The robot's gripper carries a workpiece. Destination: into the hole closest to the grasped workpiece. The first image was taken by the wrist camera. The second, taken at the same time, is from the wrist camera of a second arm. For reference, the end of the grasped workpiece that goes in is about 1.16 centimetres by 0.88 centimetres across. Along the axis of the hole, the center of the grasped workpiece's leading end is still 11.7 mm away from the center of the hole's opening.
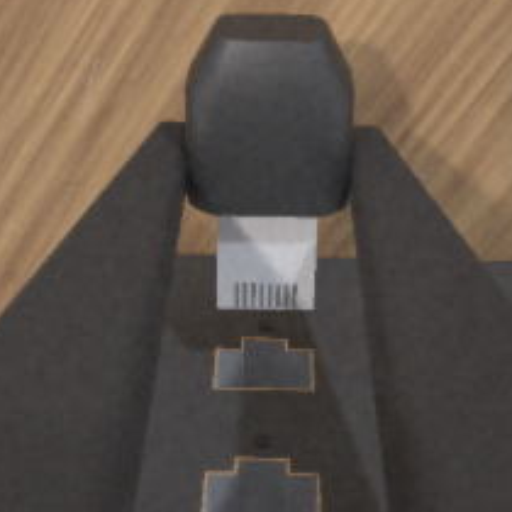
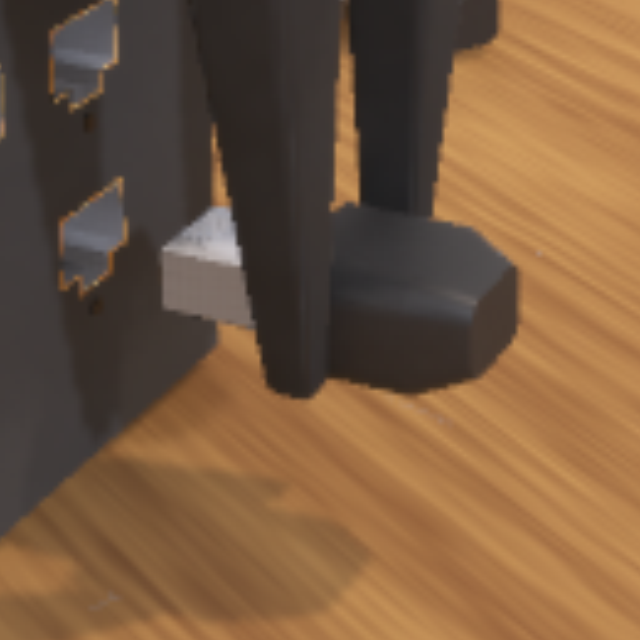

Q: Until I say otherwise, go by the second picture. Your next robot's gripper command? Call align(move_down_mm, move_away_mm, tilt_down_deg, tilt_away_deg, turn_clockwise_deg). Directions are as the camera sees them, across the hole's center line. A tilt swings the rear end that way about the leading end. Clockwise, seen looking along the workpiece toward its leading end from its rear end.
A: align(-0.2, -0.1, 0, 0, 0)
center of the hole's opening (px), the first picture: (264, 369)
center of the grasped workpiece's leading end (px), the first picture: (265, 294)
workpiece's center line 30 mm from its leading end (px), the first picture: (270, 71)
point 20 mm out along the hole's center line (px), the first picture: (266, 238)
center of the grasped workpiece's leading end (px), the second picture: (187, 255)
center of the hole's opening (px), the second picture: (92, 232)
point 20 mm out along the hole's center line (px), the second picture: (257, 268)
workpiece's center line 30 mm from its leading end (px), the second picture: (447, 311)
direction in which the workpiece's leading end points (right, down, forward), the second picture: [-0.90, -0.12, 0.42]
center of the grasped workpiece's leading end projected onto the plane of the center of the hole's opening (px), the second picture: (92, 235)
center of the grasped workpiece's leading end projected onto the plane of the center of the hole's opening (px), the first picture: (264, 367)
